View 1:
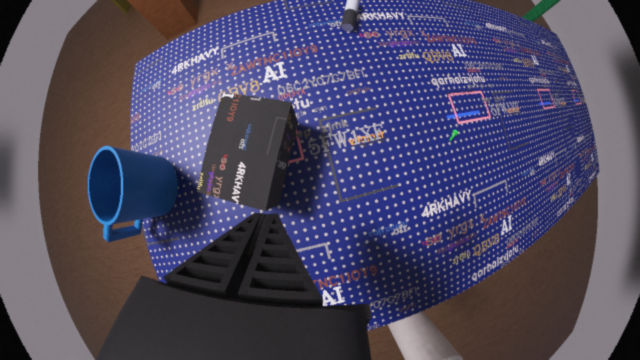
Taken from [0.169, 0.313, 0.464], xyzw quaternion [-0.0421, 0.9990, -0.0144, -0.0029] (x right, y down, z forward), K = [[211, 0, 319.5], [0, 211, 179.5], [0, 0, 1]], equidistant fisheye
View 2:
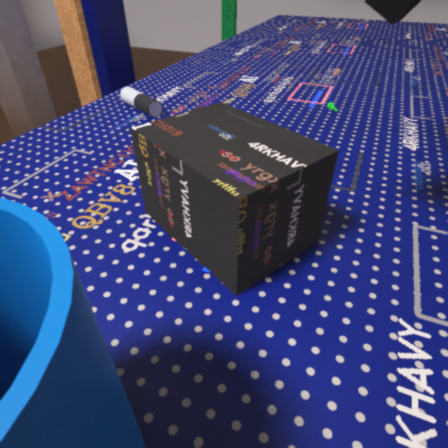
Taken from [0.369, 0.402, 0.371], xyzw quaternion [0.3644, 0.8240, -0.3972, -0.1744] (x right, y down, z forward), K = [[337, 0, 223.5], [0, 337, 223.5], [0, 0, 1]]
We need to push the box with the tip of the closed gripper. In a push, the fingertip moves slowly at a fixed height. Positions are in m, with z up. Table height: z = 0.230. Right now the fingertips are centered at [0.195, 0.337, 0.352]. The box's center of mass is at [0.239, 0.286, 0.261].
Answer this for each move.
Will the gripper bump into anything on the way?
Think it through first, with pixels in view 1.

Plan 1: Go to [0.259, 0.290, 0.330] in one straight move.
Path of the gripper's tip: [267, 224] to [197, 143]
Height above the table: 0.122 m to 0.100 m
Nothing is in the way.
Answer: No.
